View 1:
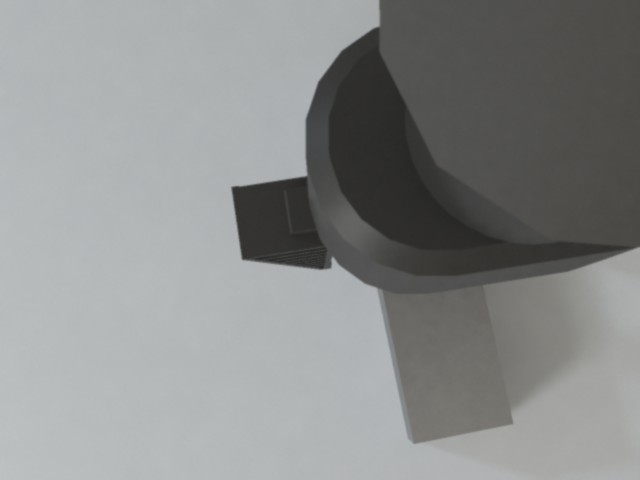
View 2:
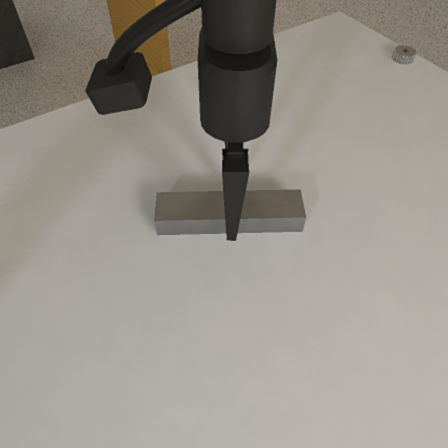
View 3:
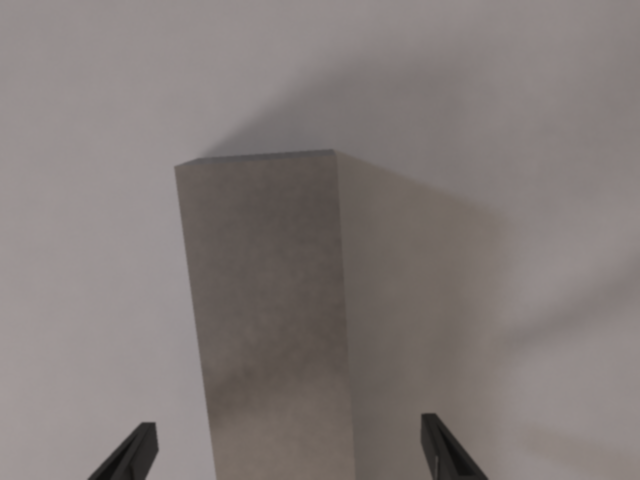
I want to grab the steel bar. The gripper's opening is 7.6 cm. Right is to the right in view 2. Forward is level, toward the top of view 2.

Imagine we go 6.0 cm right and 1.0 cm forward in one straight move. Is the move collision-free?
Yes.
